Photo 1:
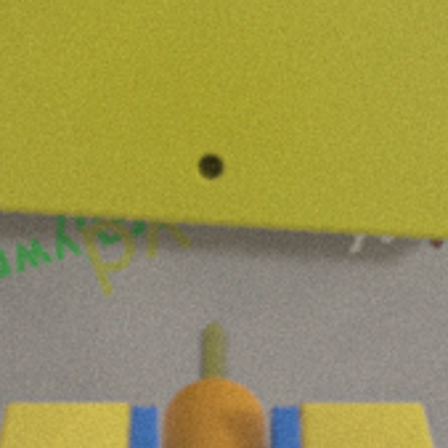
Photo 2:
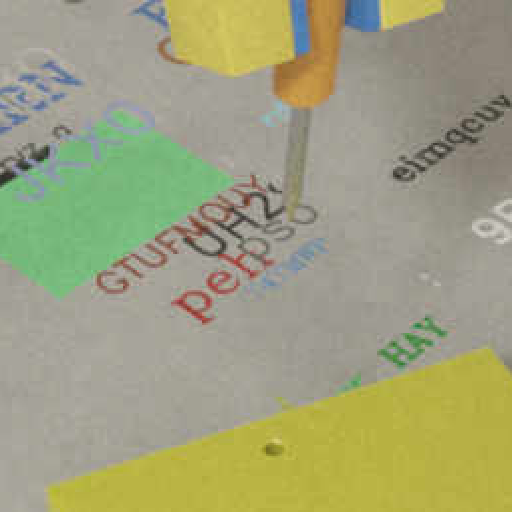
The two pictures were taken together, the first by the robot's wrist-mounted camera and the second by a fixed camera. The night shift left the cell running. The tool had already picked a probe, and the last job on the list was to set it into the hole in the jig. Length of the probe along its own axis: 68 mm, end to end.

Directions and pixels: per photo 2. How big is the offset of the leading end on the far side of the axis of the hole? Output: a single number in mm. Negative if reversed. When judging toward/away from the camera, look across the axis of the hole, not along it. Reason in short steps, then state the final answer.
Photo 2: leading end at [288, 220], hole at [274, 447]
Photo 1: leading end at [214, 322], hole at [210, 168]
Let g be the gap along the axis, d the offset away from photo 2's camera, and s the offset to the right in photo 2
s ≈ -1.3 mm
In photo 2 it looks 34.8 mm out along the axis: 0.67 g + 0.74 d = 34.8
In photo 1 it looks -0.1 mm across the axis (right is positive): -0.58 d - 0.81 s = -0.1
Solving: g = 49.7 mm, d = 2.0 mm
So: 2.0
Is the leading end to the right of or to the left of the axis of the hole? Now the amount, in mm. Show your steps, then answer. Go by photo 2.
Leading end at [288, 220], hole at [274, 447]
Gap along the axis ≈ 49.5 mm
Pushed straight in, it lands at [267, 438]
Its miss has a component of 7.2 px left
Scale that way ≈ 5.65 px/mm
Offset = 7.2 / 5.65 = 1.3 mm
So: Left, 1.3 mm
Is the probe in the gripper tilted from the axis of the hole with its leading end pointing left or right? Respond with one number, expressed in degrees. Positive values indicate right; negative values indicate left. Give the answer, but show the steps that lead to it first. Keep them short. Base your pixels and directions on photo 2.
Leading end at [288, 220]
30 mm back along its center line: [307, 47]
If it were straight, that would be at [305, 48]
The difference has a component of 2.3 px right
At about 7.33 px/mm, that's 2.3 / 7.33 = 0.3 mm
Its back end leans asin(0.3 / 30) = 1° that way, so its leading end points left
So: -1
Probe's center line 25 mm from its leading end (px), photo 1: [214, 430]
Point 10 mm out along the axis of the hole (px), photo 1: [210, 189]
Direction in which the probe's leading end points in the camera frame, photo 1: [0.00, -0.46, 0.89]
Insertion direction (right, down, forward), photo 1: [-0.01, -0.46, 0.89]
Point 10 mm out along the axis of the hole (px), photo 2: [278, 409]
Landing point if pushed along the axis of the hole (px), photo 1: [209, 185]
